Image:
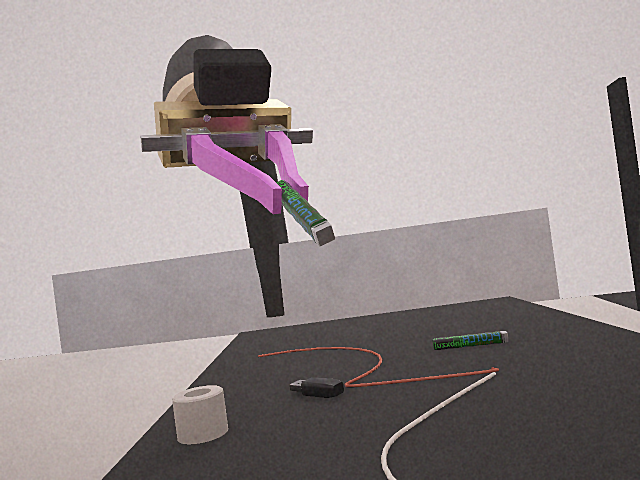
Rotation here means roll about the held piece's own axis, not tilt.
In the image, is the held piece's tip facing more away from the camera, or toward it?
toward
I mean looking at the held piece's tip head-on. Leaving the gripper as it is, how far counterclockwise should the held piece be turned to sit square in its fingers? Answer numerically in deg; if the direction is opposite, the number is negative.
-20
